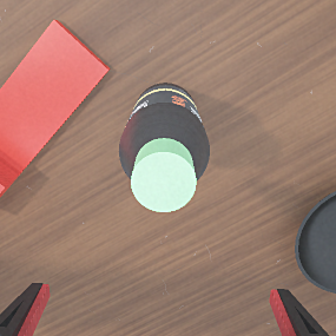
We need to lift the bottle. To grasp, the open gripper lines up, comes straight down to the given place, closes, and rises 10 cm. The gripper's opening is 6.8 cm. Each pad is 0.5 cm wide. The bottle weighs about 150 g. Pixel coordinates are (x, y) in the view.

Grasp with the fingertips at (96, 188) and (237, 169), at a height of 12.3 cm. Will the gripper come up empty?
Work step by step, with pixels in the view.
Way in: clear.
The fingers overlap it by 1.7 cm from their tips.
Width at the pads: 2.6 cm
Once gripped, the pads press on it about 15° from head-on.
Weight: about 150 g
Center of mass: (164, 134), 0.6 cm horizontally from the middle of where it's gripped
The pads can hold that.
Answer: No.
